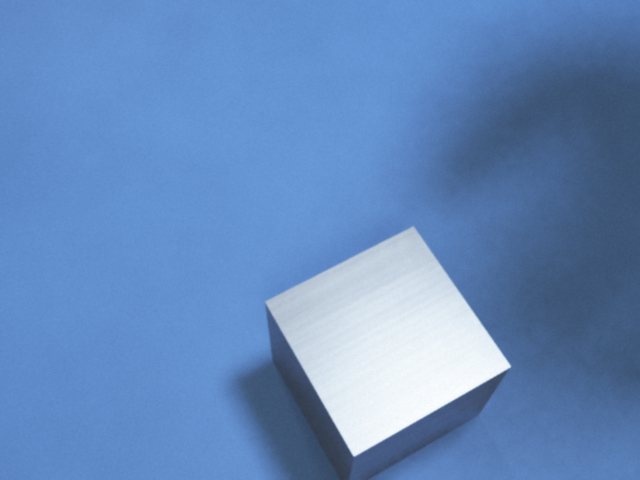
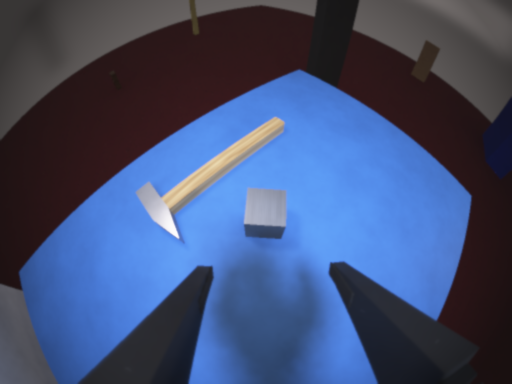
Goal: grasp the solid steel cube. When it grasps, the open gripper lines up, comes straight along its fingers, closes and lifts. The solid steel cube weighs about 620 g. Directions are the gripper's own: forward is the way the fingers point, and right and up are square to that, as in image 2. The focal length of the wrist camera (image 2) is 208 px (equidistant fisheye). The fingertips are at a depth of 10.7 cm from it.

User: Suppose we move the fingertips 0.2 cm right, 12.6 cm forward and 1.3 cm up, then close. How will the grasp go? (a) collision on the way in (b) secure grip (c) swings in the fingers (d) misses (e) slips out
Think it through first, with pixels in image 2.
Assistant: Open fingertips: (235, 200) and (293, 199)
Their height above the table: 3.7 cm
Way in: clear.
The fingers overlap it by 1.2 cm from their tips.
Width at the pads: 4.3 cm
Once gripped, the pads press on it about 5° from head-on.
Weight: about 620 g
Center of mass: (265, 214)
The pads can hold that.
Answer: b

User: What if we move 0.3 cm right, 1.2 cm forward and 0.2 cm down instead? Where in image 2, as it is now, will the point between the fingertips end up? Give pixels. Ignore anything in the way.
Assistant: (276, 263)

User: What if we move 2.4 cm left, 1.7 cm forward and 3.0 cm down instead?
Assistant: (234, 295)

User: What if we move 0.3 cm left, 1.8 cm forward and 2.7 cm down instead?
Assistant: (264, 290)

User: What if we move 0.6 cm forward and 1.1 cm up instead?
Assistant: (272, 249)

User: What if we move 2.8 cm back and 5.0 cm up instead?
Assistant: (282, 188)

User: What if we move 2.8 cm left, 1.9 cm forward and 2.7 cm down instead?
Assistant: (227, 289)

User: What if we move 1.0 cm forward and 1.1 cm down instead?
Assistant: (270, 278)

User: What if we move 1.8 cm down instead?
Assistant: (271, 296)
